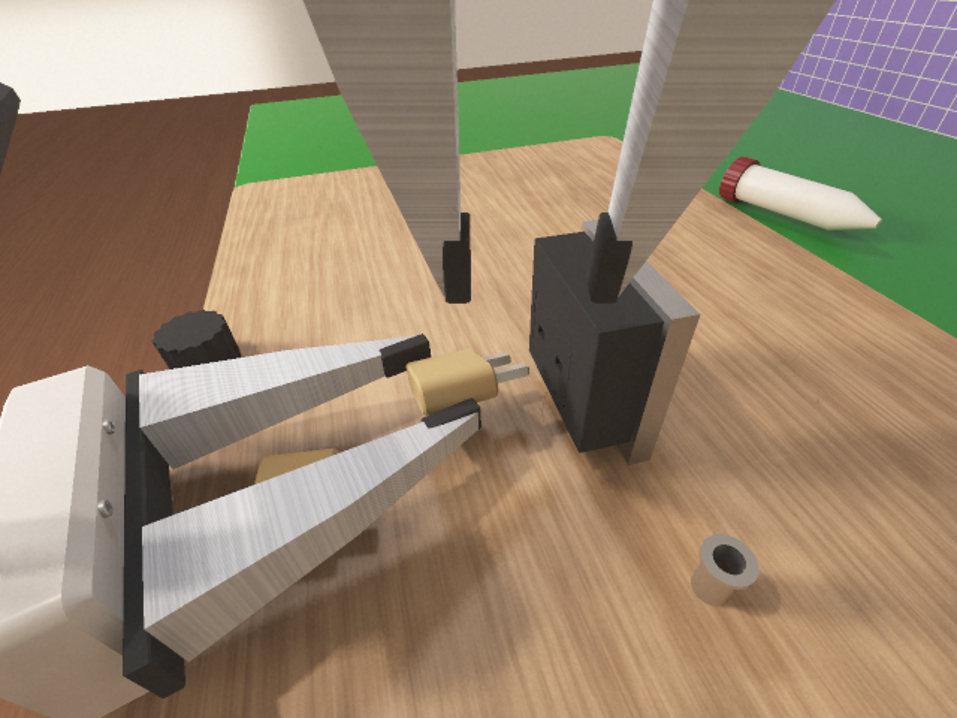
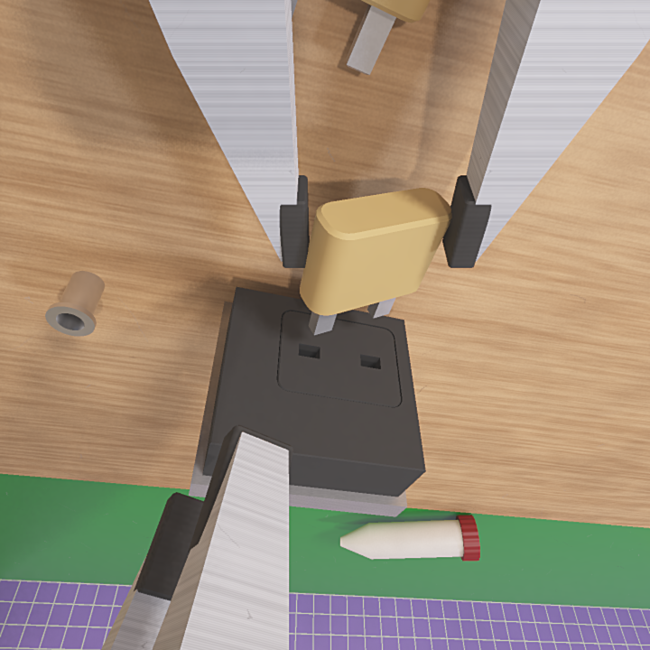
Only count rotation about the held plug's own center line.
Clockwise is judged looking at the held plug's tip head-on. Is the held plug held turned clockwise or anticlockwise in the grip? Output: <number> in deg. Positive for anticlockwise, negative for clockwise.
-27
